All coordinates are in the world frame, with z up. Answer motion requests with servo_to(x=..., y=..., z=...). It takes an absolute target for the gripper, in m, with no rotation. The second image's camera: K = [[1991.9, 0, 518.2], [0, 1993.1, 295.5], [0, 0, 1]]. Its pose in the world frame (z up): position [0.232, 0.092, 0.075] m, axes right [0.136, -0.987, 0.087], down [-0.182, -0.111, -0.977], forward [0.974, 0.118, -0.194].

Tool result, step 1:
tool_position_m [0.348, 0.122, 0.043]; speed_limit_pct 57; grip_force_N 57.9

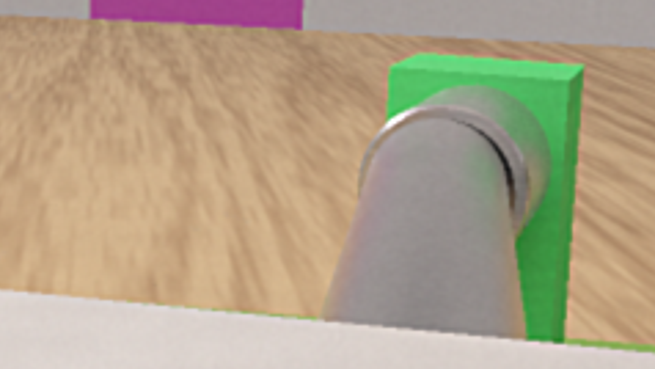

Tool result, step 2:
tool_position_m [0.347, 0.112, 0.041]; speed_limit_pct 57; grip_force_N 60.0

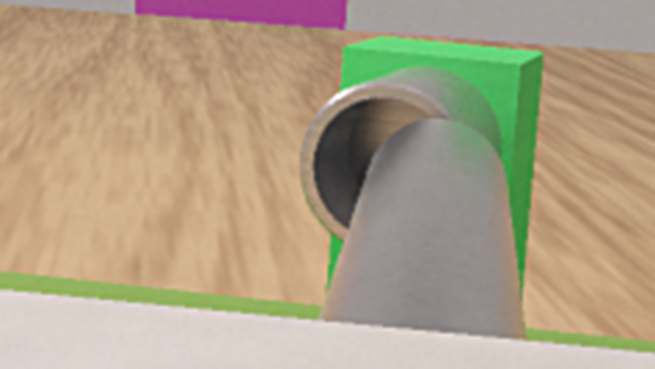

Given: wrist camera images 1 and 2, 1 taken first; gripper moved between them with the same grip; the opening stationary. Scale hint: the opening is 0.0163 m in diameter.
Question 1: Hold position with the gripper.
servo_to(x=0.347, y=0.112, z=0.041)
